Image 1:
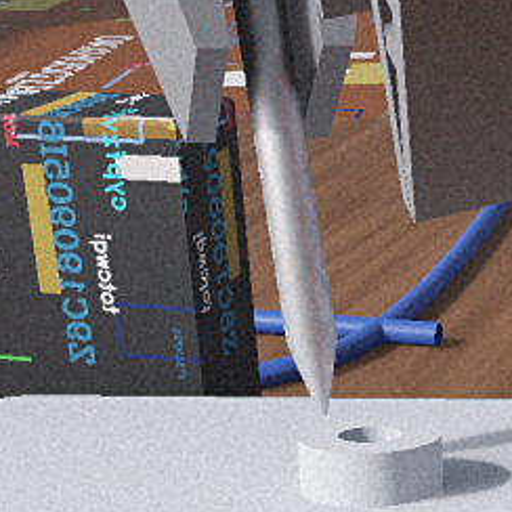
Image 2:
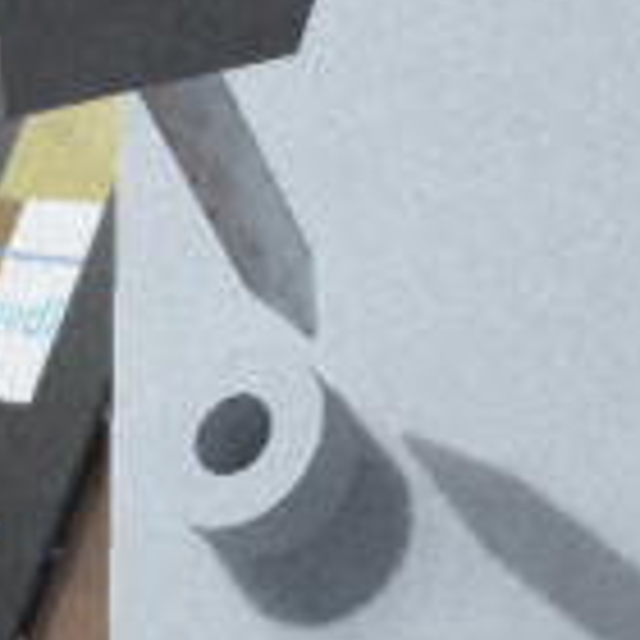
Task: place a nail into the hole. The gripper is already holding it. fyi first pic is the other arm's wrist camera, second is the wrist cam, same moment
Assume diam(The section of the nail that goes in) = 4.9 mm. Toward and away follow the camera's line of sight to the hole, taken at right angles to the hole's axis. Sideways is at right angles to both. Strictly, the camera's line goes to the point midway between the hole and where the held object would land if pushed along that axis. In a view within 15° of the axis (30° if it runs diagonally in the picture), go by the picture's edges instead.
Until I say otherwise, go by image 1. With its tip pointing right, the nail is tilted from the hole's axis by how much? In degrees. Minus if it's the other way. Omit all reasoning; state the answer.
7
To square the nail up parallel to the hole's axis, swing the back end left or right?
Right
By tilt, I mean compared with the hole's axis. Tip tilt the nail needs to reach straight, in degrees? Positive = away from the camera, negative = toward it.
+11°
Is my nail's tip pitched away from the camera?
No.
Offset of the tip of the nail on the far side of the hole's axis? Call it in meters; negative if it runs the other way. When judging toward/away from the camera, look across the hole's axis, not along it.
0.0072
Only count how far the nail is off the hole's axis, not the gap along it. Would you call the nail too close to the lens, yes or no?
No
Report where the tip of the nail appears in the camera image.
(324, 415)
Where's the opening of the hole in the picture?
(369, 434)
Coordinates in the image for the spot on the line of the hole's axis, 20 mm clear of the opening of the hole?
(361, 219)
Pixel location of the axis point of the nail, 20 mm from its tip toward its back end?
(291, 210)
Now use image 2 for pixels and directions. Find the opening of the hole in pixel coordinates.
(233, 434)
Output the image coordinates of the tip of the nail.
(312, 335)
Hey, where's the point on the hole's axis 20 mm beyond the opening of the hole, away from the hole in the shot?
(68, 297)
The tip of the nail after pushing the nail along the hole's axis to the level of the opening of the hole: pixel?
(314, 336)
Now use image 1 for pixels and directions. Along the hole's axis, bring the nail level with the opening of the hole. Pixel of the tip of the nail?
(324, 417)
